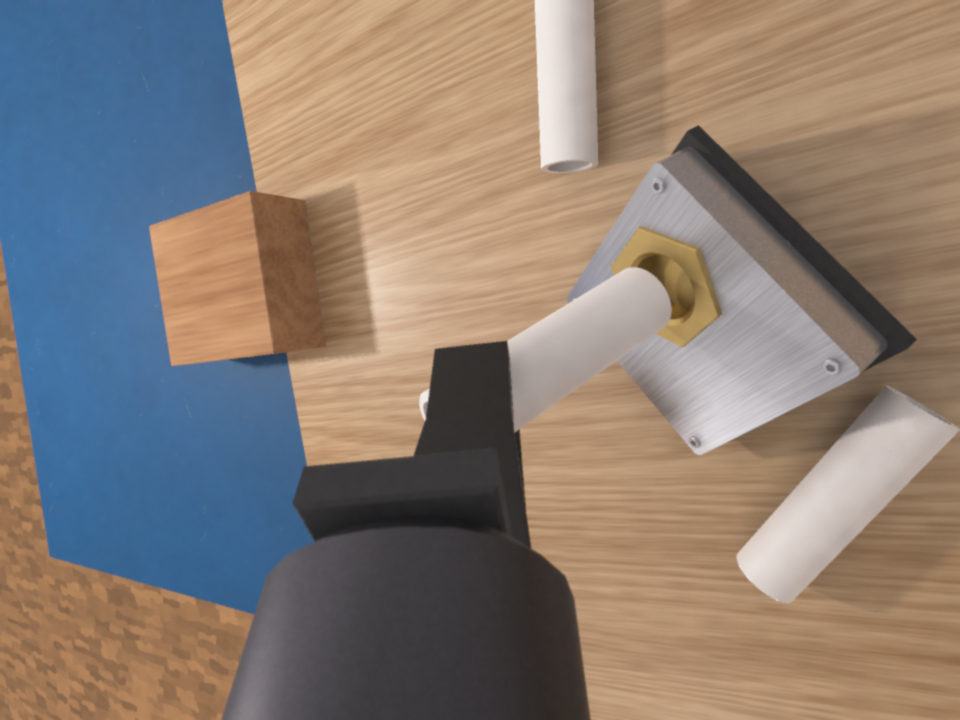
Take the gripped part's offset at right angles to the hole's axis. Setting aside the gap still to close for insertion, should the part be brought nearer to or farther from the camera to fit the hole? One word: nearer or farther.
nearer

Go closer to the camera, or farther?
Closer.

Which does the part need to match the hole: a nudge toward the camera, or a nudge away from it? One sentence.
It needs a nudge toward the camera.
